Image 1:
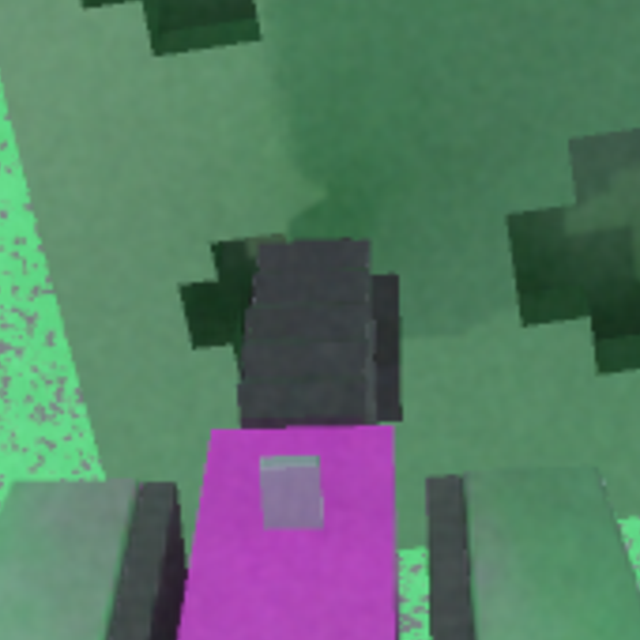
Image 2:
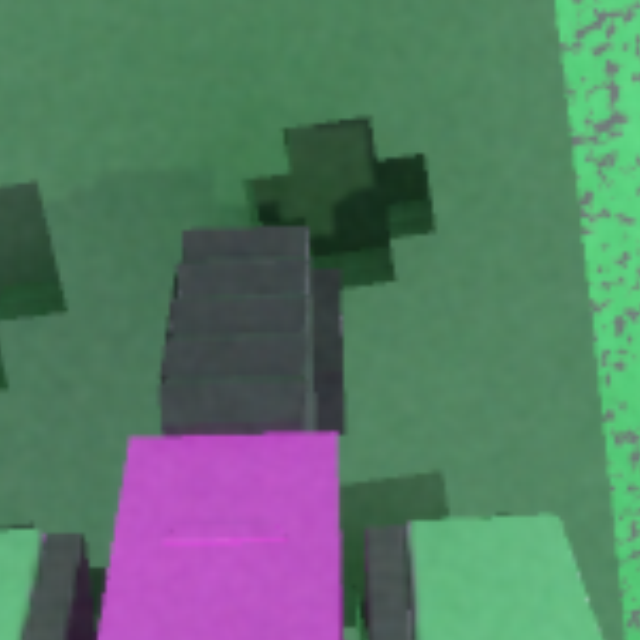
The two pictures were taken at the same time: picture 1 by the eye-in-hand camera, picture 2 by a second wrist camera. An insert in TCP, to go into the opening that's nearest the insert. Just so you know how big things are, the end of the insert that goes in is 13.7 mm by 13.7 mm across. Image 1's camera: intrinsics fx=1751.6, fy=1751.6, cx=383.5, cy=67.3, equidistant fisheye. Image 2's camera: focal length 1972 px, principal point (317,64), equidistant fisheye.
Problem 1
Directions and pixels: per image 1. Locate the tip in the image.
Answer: (326,300)
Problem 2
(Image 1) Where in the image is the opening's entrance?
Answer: (261,307)
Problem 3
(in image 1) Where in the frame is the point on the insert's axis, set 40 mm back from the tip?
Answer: (311,549)
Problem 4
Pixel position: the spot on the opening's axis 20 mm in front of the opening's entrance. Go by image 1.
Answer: (247,411)
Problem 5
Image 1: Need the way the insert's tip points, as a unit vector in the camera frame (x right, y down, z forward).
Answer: [0.00, -0.34, 0.94]
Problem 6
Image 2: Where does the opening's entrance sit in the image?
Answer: (340,206)
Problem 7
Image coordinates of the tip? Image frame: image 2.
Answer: (259,299)
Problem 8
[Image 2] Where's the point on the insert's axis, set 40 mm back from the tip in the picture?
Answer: (243,576)
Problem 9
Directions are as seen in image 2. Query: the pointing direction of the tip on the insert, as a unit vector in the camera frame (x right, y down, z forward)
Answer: [0.00, -0.34, 0.94]
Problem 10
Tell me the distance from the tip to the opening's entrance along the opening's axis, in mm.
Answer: 8 mm
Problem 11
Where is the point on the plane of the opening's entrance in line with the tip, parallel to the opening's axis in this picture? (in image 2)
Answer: (261,258)
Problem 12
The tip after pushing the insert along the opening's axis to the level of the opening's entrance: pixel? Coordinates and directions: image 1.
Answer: (329,263)
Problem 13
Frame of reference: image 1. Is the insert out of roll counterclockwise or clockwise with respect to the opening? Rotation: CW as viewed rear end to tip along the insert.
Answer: clockwise
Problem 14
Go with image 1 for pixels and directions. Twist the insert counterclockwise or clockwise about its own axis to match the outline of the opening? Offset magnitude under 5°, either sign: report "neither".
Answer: counterclockwise
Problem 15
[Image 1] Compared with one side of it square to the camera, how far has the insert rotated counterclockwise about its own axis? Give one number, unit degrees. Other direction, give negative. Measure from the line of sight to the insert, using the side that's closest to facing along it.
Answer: 6
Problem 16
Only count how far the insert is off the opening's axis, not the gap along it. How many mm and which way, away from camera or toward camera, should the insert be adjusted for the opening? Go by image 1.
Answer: 6 mm away from the camera.
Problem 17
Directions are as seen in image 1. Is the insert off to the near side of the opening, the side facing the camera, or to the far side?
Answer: near
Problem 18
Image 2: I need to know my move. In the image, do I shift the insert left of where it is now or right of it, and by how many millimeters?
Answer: Right of it, 7 mm
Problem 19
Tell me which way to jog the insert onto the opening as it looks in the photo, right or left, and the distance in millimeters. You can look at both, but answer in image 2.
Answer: Right, 7 millimeters
